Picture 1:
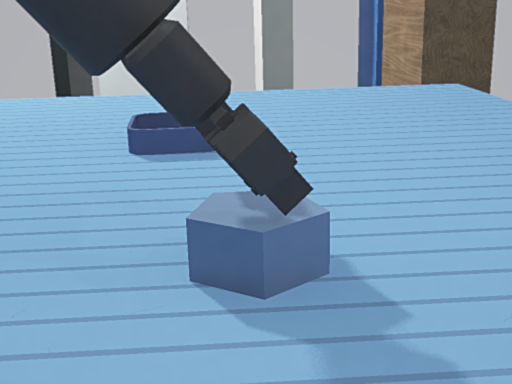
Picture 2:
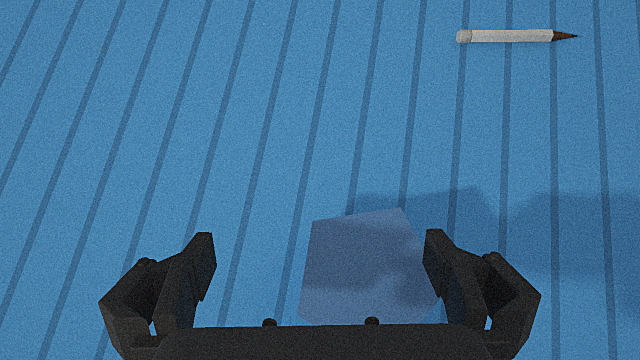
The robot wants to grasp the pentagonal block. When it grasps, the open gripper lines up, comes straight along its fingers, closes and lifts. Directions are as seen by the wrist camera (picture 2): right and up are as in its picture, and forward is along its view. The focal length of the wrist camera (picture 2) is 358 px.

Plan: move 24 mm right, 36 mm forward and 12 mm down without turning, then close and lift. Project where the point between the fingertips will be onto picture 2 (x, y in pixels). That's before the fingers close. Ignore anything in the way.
(358, 256)

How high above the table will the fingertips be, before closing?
12 mm

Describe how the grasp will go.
It's held firmly, and lifts cleanly.

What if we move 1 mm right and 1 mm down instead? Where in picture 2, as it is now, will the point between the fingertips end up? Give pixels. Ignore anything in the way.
(320, 249)

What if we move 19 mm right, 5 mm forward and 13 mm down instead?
(355, 271)

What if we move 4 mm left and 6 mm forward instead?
(312, 245)

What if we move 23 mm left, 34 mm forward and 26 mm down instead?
(281, 280)

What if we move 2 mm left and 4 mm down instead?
(316, 256)
